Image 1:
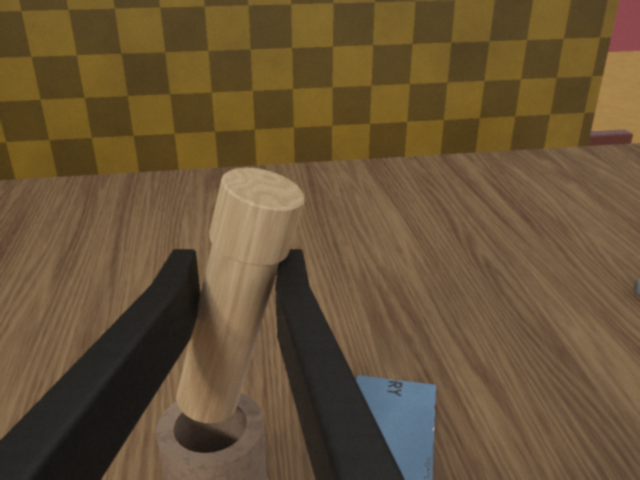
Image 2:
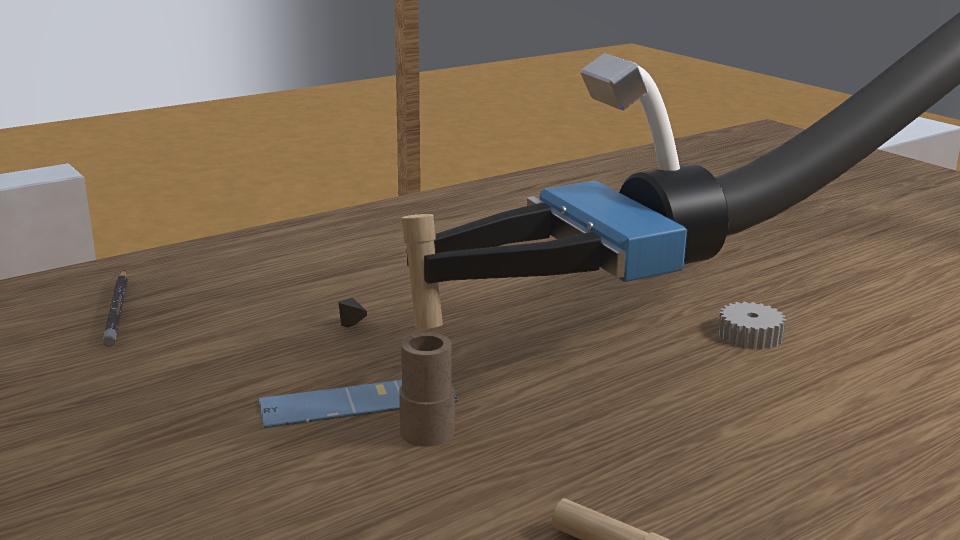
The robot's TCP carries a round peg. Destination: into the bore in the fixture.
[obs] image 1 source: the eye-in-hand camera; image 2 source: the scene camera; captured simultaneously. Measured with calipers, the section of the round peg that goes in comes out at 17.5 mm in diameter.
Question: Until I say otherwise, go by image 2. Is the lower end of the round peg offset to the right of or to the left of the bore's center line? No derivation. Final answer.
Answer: Right

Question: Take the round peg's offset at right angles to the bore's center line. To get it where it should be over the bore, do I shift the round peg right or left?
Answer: left

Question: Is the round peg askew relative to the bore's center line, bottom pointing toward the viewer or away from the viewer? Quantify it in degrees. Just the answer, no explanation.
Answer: Toward, 15°

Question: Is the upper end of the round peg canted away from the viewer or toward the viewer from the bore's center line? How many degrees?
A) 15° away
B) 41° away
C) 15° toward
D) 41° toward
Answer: A

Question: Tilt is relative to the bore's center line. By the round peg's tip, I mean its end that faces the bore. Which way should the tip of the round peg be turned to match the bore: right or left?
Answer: Left

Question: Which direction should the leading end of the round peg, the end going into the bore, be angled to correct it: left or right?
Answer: left

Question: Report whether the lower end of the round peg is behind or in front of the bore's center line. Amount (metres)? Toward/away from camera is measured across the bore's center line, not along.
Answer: Behind, 0.0012 m

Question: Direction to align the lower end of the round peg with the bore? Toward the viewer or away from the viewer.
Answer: Toward

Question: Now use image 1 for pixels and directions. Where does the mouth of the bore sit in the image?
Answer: (210, 425)

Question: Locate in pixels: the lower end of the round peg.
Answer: (207, 399)

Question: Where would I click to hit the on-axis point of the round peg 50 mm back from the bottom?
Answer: (245, 257)

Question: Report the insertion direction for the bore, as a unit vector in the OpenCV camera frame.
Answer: [0.00, 0.88, 0.48]

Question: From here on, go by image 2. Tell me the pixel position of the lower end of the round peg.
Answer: (429, 325)

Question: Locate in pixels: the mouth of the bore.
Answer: (426, 343)

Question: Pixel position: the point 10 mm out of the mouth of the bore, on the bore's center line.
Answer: (426, 329)

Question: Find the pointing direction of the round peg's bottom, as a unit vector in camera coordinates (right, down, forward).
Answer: [0.10, 0.98, 0.14]

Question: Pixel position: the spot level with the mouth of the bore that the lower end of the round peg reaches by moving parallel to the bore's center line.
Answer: (429, 342)

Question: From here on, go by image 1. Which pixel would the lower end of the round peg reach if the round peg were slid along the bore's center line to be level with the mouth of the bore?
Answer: (210, 430)
